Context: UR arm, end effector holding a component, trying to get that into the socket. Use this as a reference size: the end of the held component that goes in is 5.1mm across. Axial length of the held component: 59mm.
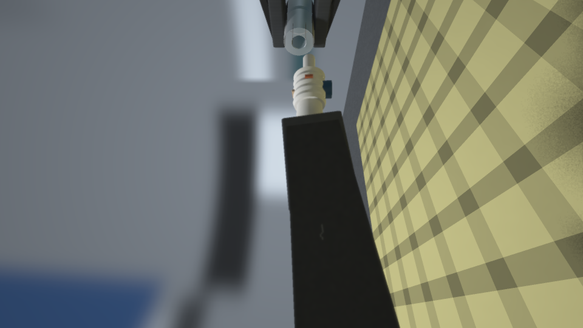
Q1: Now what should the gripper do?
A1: Swing the component's back end 2° towards the camera, pivoting on its tip. Shift the component 4 mm left and 4 mm towards the camera. Then push it straight in.

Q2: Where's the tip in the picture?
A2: (308, 58)

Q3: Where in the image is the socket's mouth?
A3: (298, 42)

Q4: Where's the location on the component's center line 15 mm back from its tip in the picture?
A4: (309, 86)

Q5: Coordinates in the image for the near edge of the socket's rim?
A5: (298, 36)

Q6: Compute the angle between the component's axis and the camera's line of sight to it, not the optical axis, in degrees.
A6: 43

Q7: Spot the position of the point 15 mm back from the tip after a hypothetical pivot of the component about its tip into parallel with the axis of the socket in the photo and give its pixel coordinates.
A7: (308, 85)

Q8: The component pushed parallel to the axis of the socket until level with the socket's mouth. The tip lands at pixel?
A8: (308, 51)

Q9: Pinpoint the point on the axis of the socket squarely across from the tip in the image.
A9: (298, 49)
